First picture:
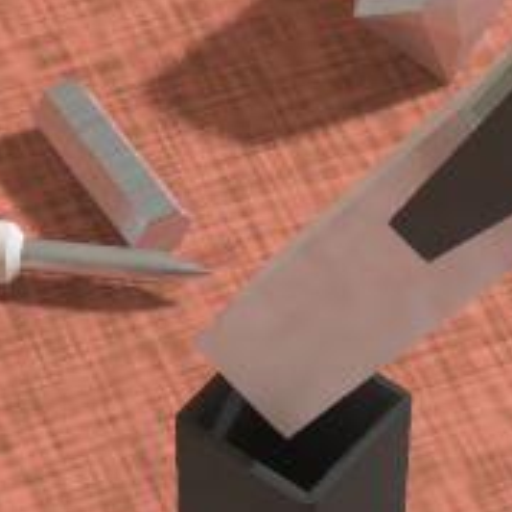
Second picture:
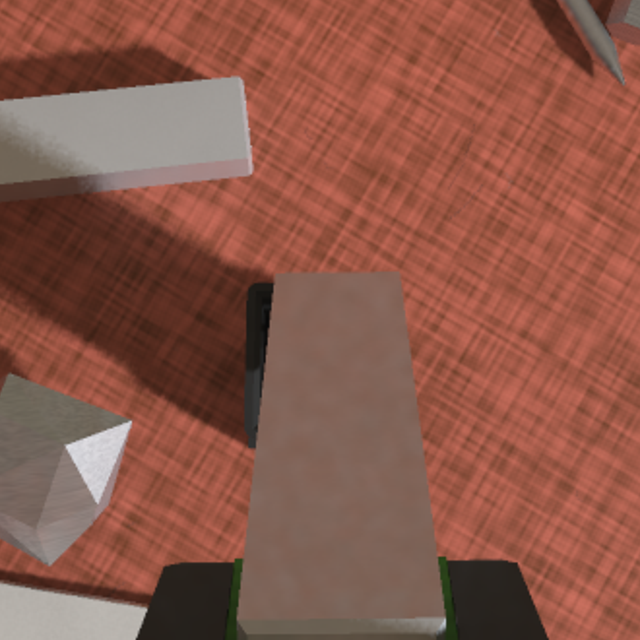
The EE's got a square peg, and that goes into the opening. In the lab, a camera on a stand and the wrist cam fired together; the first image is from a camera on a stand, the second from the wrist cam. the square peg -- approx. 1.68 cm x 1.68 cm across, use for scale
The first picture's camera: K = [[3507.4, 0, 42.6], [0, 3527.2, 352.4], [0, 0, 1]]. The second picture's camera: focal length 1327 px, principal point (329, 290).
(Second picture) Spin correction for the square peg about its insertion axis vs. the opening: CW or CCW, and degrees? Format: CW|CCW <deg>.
CW 2

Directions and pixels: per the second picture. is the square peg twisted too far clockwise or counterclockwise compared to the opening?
counterclockwise

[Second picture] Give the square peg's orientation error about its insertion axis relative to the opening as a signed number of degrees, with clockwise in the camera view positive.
-2°

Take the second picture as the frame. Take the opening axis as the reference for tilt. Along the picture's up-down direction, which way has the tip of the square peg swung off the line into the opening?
Upward

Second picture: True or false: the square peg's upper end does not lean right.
true

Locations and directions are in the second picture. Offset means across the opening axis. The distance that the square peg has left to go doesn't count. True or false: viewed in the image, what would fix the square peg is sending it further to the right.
False

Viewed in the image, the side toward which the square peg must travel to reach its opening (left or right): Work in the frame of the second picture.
Left

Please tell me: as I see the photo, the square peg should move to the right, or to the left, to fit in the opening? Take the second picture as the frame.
To the left

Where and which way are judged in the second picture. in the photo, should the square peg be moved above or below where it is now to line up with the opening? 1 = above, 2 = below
2

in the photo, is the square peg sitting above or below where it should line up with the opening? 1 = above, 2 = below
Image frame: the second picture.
1
